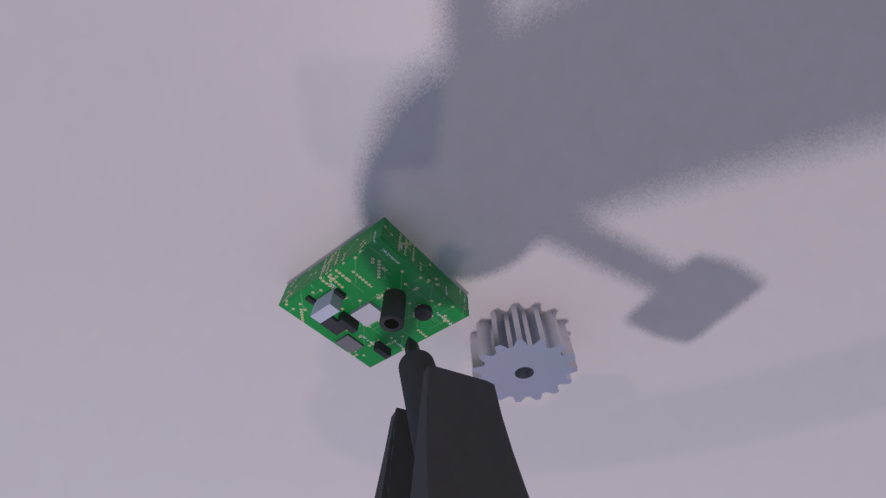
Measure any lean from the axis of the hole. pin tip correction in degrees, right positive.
8

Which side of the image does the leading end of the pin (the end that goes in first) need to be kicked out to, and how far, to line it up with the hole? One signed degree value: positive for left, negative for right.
-8°

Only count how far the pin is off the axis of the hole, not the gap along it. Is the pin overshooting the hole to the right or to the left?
right

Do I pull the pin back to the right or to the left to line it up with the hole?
left

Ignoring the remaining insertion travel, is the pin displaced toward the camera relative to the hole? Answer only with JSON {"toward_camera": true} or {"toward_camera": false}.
{"toward_camera": false}

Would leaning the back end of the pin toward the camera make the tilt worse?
Yes

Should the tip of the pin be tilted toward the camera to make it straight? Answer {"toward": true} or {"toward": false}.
{"toward": true}
